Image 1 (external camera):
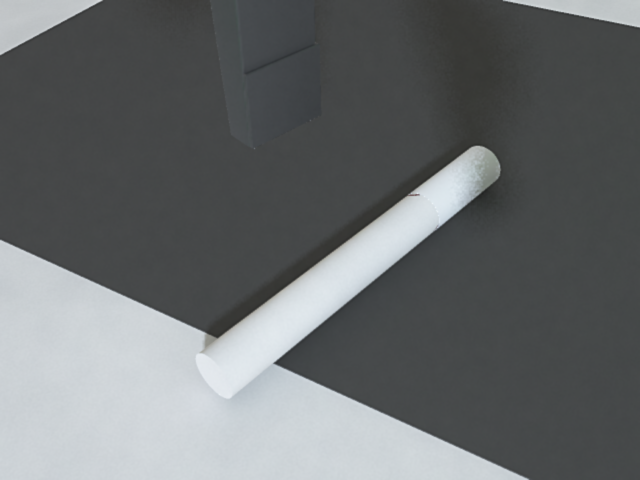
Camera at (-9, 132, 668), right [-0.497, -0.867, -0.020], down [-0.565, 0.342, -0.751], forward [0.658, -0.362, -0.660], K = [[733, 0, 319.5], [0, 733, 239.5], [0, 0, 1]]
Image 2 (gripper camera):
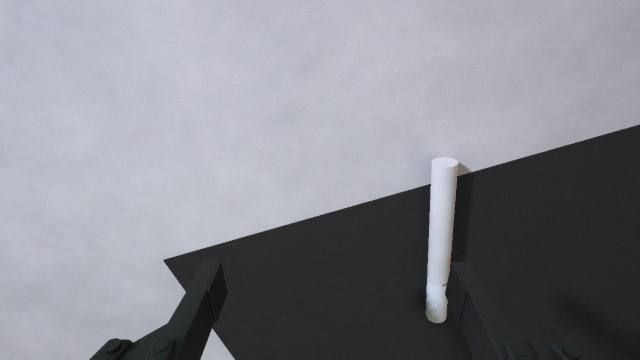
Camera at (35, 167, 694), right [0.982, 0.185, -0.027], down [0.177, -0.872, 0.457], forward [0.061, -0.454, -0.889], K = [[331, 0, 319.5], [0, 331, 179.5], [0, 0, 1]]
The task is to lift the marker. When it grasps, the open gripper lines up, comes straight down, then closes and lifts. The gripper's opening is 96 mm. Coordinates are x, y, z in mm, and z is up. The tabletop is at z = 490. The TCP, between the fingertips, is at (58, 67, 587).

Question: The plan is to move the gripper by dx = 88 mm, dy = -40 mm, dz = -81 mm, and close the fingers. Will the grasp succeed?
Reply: No
